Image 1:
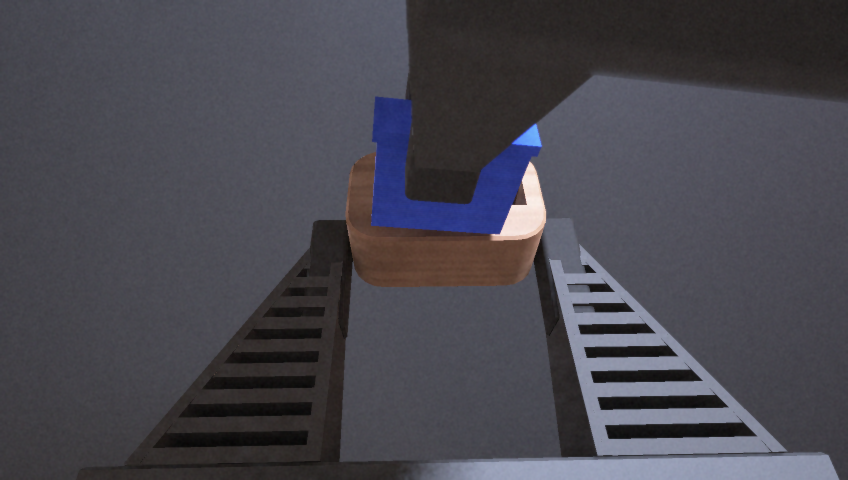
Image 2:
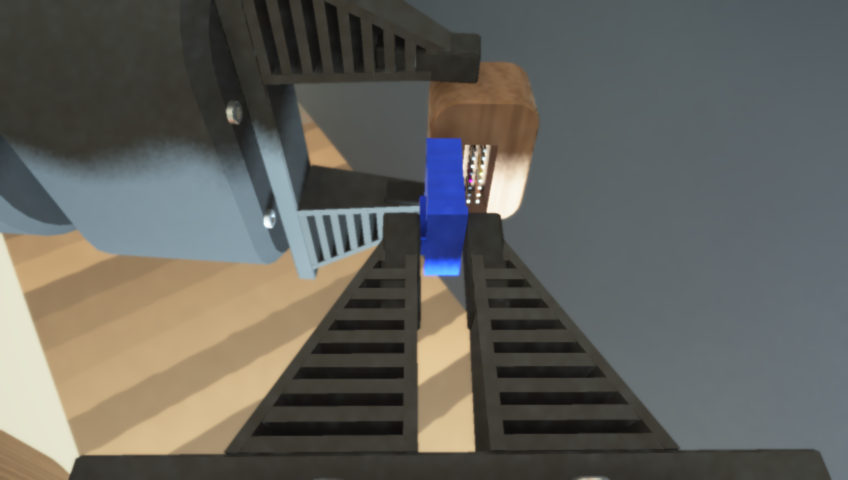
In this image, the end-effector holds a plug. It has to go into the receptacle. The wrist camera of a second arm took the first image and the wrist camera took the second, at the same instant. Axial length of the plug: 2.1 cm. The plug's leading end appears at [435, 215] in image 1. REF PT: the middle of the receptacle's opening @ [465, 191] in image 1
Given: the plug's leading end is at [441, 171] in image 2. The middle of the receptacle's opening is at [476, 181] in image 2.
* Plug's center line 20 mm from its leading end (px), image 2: [443, 242]
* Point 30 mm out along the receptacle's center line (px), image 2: [489, 278]
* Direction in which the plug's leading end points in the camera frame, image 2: [-0.01, -0.84, 0.54]
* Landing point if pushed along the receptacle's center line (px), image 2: [440, 161]
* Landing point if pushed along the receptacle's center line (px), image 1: [434, 228]

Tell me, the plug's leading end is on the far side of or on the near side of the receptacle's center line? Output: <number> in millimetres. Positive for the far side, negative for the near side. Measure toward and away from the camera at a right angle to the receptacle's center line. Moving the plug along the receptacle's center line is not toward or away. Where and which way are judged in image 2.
-7.8

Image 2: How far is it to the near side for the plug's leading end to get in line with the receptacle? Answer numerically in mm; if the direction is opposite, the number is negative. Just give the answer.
-7.8

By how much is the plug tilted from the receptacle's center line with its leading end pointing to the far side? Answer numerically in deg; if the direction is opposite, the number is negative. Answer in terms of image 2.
-7

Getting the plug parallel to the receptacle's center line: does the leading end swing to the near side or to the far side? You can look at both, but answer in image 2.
Far side

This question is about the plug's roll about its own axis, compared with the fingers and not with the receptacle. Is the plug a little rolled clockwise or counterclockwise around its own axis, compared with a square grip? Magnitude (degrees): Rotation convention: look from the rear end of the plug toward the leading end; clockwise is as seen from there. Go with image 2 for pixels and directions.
0°
